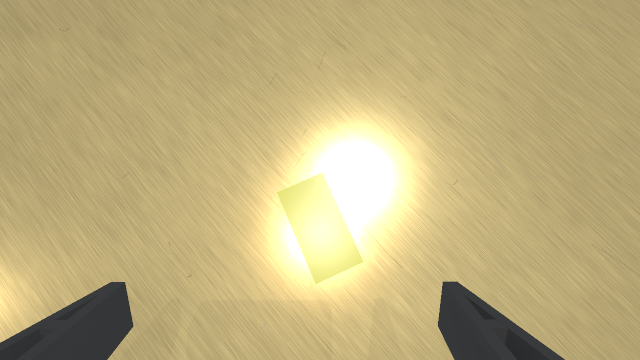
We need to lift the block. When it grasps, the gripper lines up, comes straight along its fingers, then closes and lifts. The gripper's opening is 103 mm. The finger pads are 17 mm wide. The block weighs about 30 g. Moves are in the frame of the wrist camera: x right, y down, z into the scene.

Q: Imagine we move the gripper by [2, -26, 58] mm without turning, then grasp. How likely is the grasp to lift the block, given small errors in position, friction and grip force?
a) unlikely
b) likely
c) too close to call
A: a

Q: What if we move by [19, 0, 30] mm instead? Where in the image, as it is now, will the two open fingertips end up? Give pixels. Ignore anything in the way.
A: [219, 274] and [456, 274]

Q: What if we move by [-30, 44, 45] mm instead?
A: [126, 357] and [339, 357]
